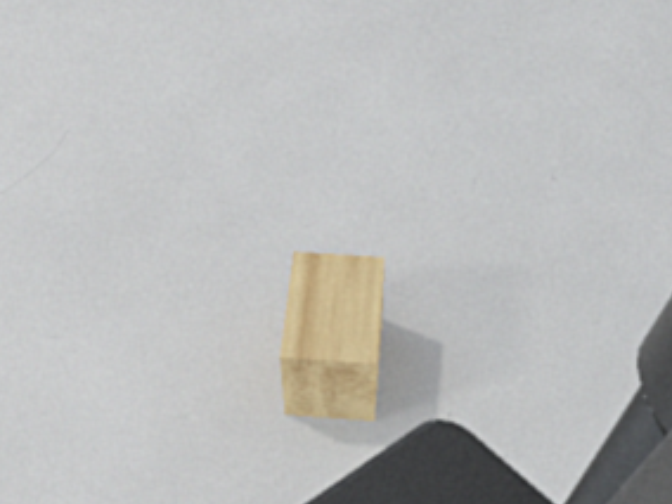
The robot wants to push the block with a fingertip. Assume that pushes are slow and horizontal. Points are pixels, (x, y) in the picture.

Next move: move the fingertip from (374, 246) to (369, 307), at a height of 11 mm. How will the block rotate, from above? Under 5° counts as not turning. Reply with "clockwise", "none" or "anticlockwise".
clockwise

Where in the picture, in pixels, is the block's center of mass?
(334, 336)

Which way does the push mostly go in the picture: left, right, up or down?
down
